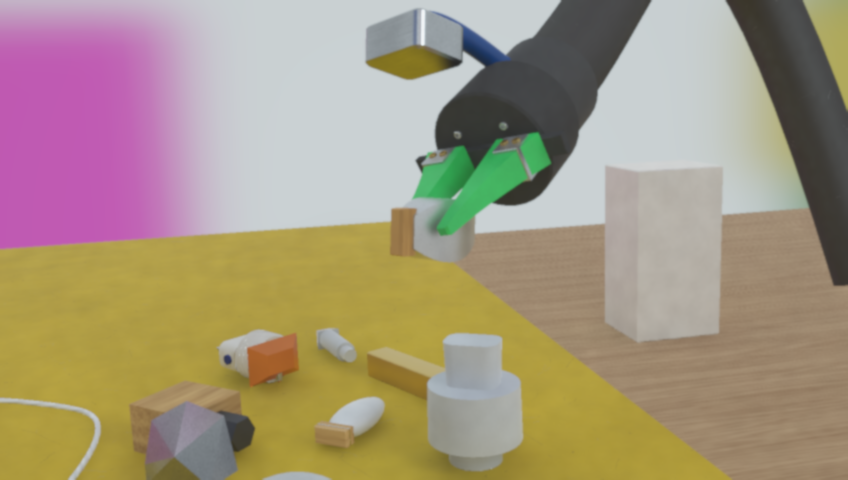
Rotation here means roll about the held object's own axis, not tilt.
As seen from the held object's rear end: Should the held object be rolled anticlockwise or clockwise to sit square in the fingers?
clockwise
